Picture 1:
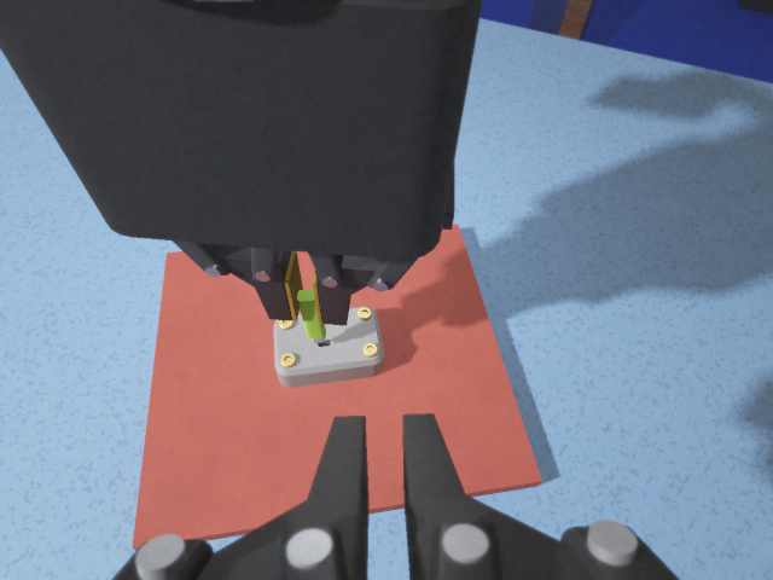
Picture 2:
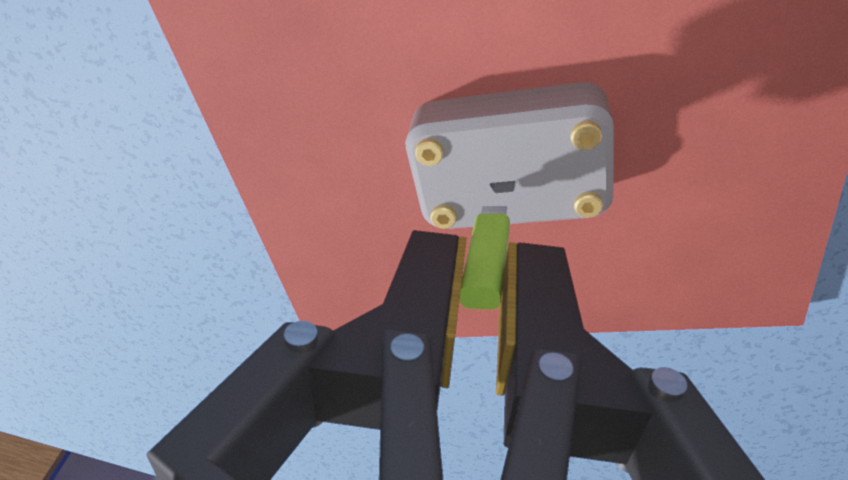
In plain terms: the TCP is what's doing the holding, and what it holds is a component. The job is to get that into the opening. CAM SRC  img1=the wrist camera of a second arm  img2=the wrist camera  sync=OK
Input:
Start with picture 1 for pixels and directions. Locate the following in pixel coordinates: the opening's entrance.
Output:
(324, 343)
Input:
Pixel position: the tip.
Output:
(318, 340)
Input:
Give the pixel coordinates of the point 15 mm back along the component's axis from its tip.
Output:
(313, 317)
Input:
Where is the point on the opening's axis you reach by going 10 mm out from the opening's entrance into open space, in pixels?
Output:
(322, 330)
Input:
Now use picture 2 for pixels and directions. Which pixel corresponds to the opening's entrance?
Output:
(503, 187)
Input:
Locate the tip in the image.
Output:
(495, 210)
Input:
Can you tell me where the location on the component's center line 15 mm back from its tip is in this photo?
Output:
(487, 252)
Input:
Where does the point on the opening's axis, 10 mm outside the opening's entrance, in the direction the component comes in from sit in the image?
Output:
(502, 214)
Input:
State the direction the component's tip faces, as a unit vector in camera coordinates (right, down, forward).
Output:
[0.19, -0.58, 0.79]
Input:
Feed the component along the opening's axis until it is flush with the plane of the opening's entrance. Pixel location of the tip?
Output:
(496, 194)
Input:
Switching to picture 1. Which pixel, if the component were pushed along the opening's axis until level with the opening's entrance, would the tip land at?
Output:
(319, 347)
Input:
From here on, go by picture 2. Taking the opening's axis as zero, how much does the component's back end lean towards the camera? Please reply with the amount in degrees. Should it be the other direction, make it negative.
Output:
3
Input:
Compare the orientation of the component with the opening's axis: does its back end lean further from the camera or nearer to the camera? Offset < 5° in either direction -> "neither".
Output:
neither
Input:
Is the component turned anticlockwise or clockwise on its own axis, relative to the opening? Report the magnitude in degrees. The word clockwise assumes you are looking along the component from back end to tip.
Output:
4° clockwise
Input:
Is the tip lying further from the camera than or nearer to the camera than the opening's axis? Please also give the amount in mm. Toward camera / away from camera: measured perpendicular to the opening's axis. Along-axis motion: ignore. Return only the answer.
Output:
2.1 mm further
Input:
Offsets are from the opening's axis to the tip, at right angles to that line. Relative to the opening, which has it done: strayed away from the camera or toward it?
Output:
away
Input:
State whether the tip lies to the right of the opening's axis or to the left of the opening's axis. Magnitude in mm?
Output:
1.6 mm left
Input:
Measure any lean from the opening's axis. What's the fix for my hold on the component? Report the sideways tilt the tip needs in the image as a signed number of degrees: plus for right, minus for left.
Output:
-3°
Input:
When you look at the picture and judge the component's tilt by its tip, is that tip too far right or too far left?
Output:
The tip is too far right.
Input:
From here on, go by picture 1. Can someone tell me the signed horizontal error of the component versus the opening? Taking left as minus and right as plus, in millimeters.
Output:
-2.0 mm
